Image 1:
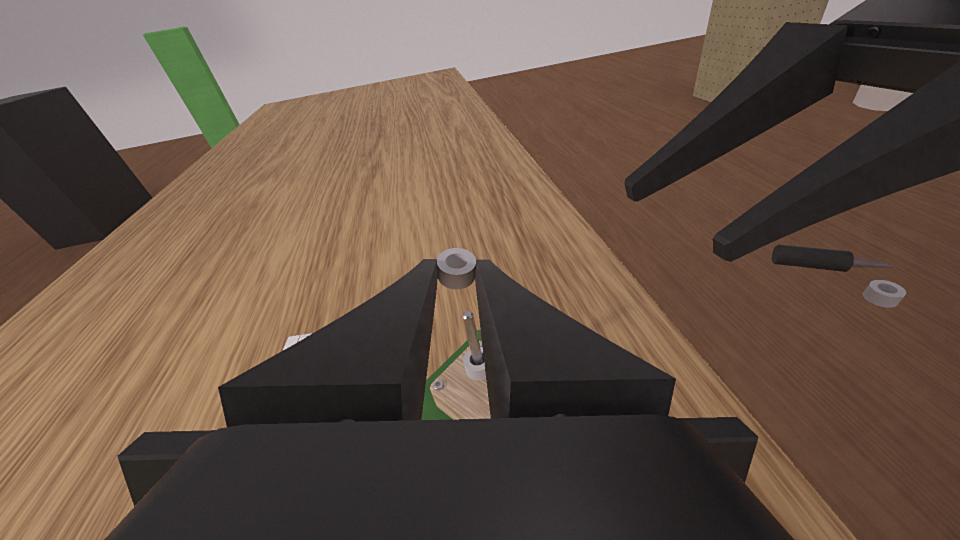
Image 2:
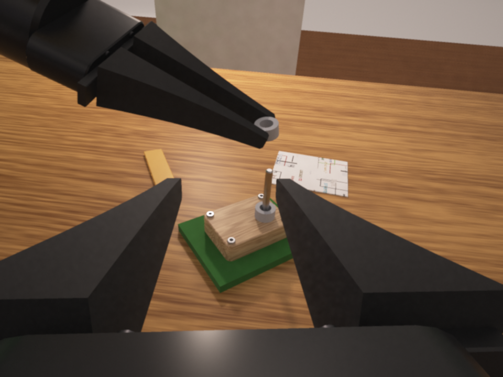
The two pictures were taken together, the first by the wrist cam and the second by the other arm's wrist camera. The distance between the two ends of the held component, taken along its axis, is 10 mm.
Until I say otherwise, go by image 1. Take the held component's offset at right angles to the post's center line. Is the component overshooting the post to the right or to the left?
left

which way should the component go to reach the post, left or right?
right

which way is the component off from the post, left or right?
left

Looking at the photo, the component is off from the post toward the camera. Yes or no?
Yes

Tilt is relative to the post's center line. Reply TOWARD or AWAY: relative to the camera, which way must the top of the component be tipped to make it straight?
AWAY

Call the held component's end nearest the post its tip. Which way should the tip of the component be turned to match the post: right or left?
Right

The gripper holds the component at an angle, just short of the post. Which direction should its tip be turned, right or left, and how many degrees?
Right, 9 degrees

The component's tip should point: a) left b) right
b
